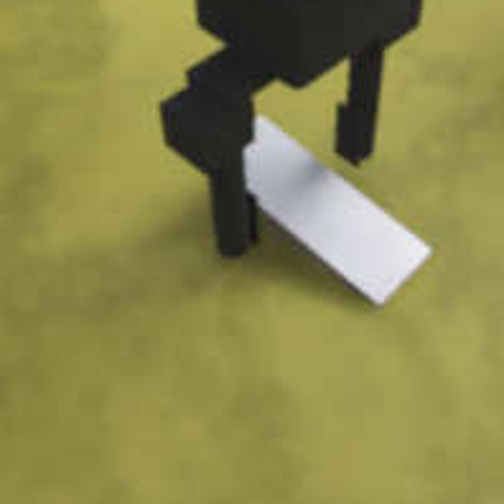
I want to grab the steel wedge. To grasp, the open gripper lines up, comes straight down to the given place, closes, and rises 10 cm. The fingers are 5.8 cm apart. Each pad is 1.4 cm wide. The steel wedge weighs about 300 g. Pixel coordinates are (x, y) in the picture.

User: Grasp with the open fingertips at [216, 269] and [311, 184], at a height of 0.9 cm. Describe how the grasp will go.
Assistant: A finger hits the steel wedge on the way in.
